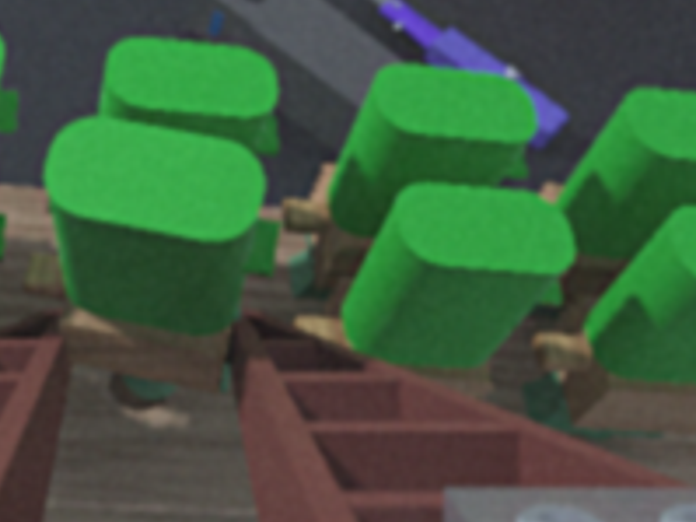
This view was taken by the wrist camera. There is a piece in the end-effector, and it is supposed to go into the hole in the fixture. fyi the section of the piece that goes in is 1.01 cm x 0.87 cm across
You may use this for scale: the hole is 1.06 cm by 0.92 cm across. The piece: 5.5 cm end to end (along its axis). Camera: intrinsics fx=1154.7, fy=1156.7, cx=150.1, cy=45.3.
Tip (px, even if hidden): (153, 369)
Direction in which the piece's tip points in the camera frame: [0.00, 0.59, 0.81]
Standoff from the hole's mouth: 10 mm
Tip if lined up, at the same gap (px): (148, 351)
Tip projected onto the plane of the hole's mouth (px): (142, 399)

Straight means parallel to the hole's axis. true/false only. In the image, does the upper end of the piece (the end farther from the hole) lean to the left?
true

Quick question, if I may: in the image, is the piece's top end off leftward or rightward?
It is off 6.8° leftward.

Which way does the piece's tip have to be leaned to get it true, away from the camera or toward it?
Toward

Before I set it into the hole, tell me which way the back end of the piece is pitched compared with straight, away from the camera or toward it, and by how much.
Toward the camera by 8.5°

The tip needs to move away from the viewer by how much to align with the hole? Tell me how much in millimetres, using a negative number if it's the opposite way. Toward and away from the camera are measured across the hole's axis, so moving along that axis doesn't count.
2

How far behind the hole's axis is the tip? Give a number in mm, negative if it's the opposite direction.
-2

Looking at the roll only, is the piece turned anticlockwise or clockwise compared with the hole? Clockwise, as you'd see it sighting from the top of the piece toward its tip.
Clockwise

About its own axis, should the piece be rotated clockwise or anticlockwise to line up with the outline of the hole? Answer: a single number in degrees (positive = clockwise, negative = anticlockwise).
-12.3
